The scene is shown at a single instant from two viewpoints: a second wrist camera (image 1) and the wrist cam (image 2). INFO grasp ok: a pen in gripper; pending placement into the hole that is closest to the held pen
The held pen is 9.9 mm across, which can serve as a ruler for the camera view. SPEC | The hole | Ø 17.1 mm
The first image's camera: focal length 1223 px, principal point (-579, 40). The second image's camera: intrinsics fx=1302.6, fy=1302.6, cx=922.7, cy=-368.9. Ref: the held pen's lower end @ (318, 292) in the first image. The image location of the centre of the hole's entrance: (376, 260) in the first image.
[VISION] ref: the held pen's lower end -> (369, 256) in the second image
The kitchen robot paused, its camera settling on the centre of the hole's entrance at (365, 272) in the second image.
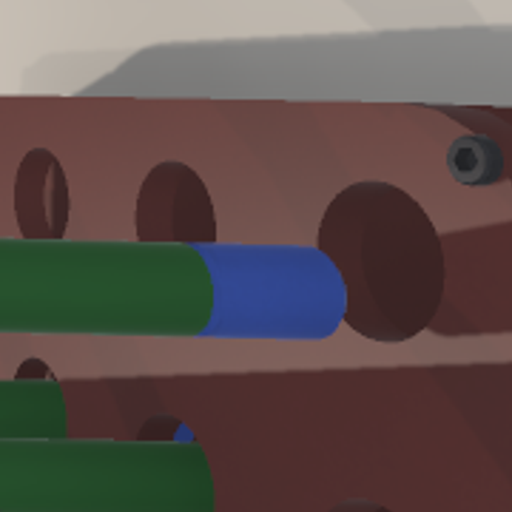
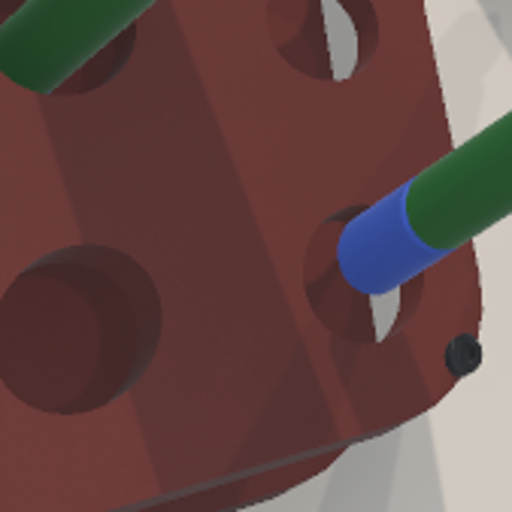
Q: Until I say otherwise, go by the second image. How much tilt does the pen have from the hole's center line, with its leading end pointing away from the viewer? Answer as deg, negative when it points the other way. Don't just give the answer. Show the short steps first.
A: If it were straight, the pen would be seen about 38° from end-on
It's seen about 38° from end-on
Its tail end leans 38 - 38 = 0°
Answer: 0
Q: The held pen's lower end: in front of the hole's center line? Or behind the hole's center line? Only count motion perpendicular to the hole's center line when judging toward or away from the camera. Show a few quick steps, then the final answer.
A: The second image: leading end at (369, 256), hole at (365, 272)
The first image: leading end at (318, 292), hole at (376, 260)
Let g be the gap along the axis, d the offset away from the second image's camera, and s the offset downward in the second image
s ≈ -1.4 mm
In the second image it looks 1.2 mm out along the axis: 0.61 g + 0.8 d = 1.2
In the first image it looks 3.5 mm across the axis (down is positive): -0.97 d - 0.24 s = 3.5
Solving: g = 6.2 mm, d = -3.3 mm
Answer: in front
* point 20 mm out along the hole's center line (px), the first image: (191, 256)
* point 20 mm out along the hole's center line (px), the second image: (462, 208)
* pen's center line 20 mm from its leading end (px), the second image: (470, 189)
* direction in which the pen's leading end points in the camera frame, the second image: [-0.75, 0.57, 0.35]
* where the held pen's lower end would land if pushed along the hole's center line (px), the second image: (340, 276)
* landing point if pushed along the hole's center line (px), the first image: (375, 294)
